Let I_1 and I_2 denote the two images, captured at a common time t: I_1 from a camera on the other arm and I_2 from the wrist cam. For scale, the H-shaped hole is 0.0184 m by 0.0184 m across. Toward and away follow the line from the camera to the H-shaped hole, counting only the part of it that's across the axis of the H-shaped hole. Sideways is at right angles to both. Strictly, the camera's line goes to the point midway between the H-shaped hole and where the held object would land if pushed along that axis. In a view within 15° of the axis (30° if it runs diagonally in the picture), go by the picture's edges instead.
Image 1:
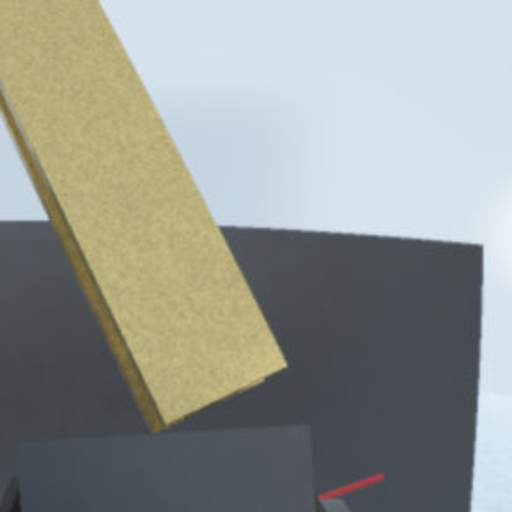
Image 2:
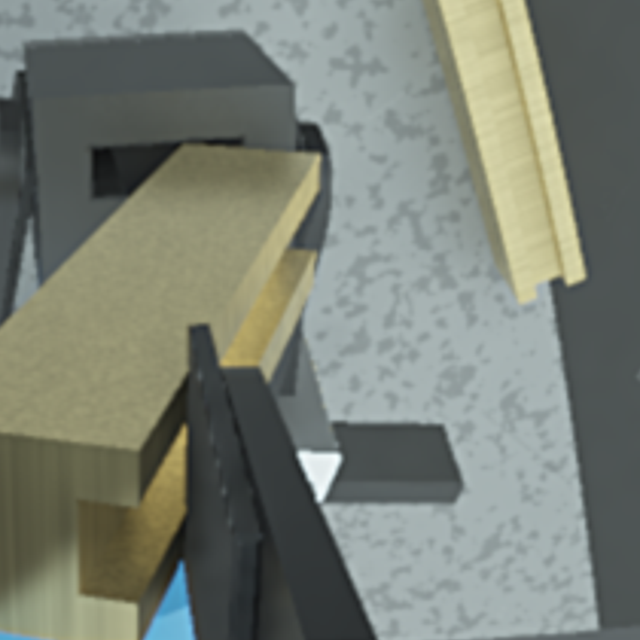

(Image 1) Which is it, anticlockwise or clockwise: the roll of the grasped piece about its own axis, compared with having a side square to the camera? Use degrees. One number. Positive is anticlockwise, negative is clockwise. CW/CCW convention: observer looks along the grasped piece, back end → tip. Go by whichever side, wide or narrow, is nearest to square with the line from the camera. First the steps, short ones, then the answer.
Across its tip, its midline runs from x=158, y=430 to x=271, y=375
Square to the camera, that would run from x=158, y=430 to x=273, y=374
So it's rolled about 12° anticlockwise
Final answer: 12
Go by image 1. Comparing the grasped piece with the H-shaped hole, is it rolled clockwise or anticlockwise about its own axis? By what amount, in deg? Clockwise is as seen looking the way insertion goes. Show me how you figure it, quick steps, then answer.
Across its tip, its midline runs from x=158, y=430 to x=271, y=375
Matched to the H-shaped hole, that would run from x=159, y=430 to x=270, y=376
So it's rolled about 2° clockwise
Final answer: clockwise, 2°
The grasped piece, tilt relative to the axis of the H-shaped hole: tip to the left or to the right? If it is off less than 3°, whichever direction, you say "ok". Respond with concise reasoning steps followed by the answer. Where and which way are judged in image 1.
Tip at x=215, y=402
50 mm back along its center line: x=55, y=78
If it were straight, that would be at x=191, y=47
The difference has a component of 136.5 px to the left
At about 7.2 px/mm, that's 136.5 / 7.2 = 19.0 mm
Its back end leans asin(19.0 / 50) = 22° that way, so its tip points to the right
Final answer: right
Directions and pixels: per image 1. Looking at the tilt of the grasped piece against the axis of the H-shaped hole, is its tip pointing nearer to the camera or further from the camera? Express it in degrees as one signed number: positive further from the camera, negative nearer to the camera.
1
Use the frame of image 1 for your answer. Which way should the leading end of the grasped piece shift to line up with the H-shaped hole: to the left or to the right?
left
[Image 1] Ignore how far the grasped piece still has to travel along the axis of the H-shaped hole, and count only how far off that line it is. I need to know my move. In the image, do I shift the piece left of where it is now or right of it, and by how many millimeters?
Left of it, 9.0 mm
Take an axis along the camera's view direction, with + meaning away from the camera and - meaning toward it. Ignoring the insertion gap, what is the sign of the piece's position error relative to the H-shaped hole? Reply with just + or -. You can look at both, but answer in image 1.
+
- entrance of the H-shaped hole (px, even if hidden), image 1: x=146, y=439
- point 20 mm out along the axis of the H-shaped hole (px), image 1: x=137, y=280
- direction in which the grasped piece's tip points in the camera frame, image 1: [0.44, 0.90, 0.00]
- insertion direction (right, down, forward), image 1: [0.07, 1.00, -0.03]
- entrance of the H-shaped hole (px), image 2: x=168, y=216
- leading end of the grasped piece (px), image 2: x=249, y=214
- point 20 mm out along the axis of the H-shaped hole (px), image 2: x=194, y=275
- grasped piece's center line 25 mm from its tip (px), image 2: x=204, y=281
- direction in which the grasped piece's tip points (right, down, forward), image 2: [0.27, -0.32, 0.91]
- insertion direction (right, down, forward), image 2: [-0.11, -0.37, 0.92]
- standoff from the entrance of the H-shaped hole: 4.1 mm
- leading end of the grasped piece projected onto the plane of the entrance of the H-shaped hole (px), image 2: x=243, y=203
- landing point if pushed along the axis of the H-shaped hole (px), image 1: x=218, y=434
